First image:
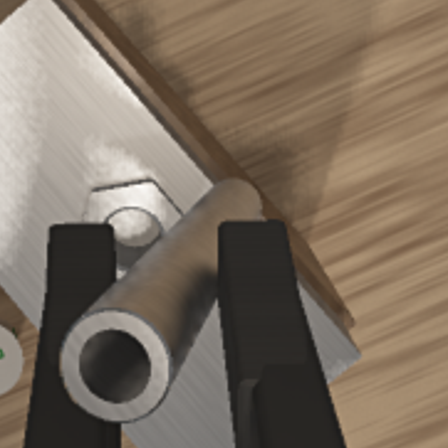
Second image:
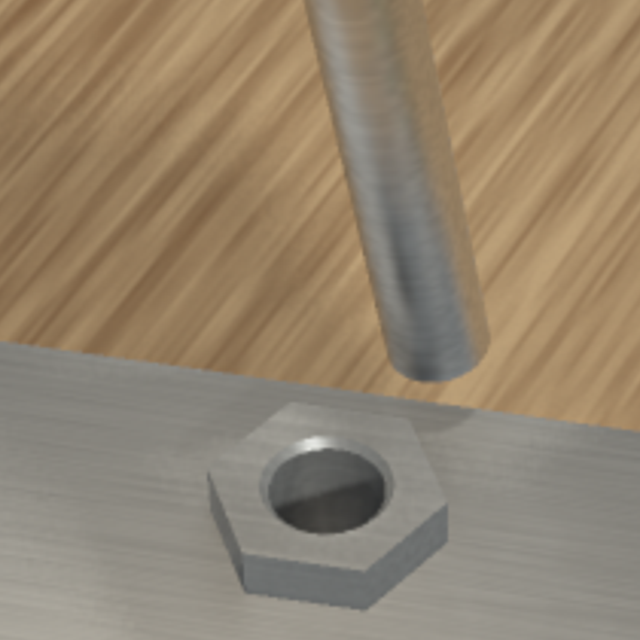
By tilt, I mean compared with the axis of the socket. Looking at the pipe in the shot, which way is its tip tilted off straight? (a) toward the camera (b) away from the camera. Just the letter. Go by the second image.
b
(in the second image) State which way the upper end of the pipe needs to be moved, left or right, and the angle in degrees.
Right, 8 degrees
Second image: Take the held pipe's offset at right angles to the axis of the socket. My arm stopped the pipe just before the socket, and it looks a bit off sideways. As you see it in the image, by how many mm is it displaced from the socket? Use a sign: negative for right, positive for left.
-11 mm
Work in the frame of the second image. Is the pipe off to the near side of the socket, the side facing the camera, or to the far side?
far
